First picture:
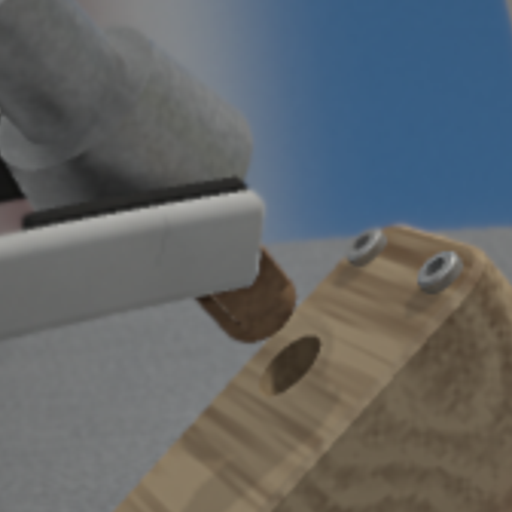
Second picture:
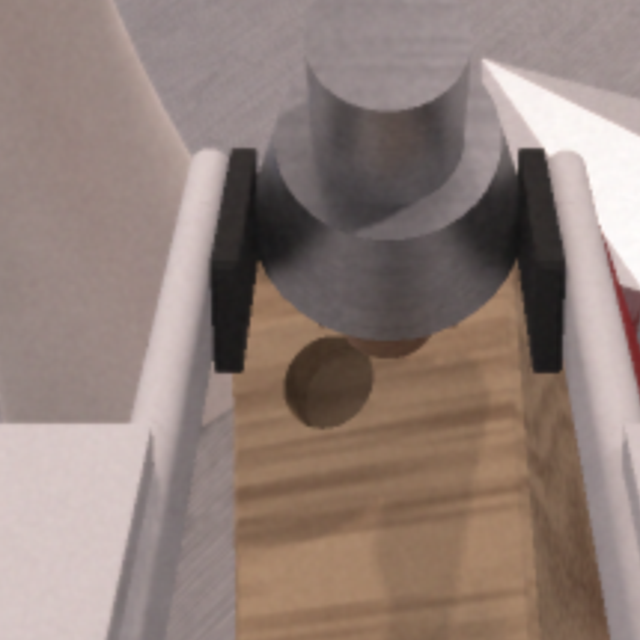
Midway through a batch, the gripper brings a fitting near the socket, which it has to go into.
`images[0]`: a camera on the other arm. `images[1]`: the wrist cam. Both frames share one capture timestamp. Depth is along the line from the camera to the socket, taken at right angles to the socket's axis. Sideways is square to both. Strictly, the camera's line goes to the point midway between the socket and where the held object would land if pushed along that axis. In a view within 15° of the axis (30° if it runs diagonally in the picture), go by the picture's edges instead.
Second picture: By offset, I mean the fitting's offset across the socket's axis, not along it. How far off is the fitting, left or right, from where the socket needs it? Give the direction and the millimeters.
11.3 mm right
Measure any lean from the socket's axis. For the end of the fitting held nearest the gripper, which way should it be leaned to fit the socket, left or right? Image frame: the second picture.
left
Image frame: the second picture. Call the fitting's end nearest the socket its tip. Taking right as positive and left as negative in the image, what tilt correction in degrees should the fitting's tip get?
22°
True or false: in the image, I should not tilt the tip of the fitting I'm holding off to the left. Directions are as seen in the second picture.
True
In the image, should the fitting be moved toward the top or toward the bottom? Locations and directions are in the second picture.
Bottom
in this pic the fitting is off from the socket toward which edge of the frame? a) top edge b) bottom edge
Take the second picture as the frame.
a
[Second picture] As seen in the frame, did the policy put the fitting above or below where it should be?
Above
